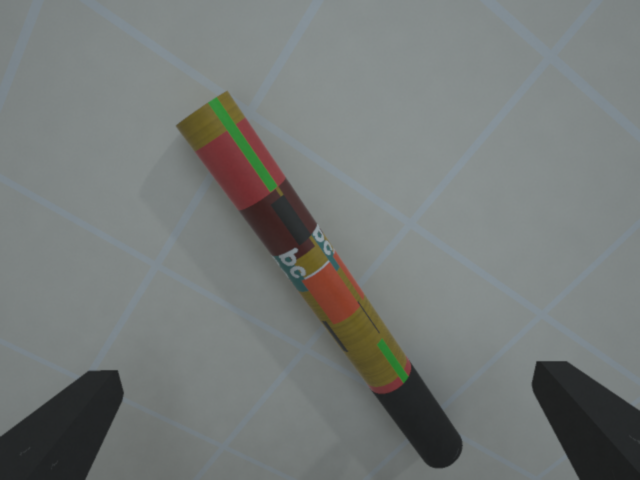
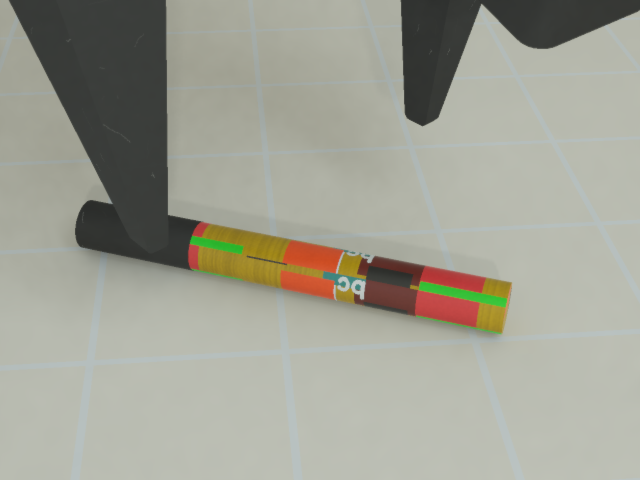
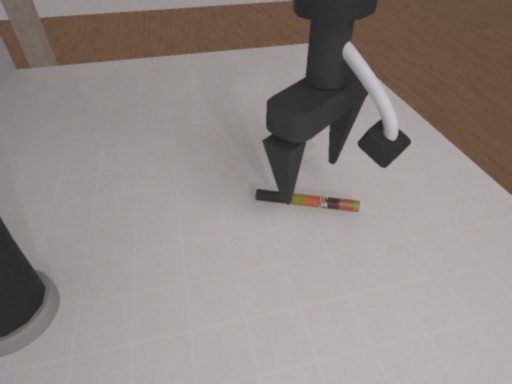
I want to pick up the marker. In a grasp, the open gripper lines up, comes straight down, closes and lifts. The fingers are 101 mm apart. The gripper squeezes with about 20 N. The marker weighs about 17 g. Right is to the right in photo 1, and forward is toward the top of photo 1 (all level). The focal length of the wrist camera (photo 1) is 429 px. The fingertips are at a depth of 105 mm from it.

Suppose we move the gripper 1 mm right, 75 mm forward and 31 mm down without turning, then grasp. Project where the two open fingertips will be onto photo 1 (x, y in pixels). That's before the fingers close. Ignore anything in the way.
(124, 47) and (542, 36)

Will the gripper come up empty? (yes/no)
yes

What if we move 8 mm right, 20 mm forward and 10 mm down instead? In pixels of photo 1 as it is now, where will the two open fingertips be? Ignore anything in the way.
(153, 289) and (563, 280)
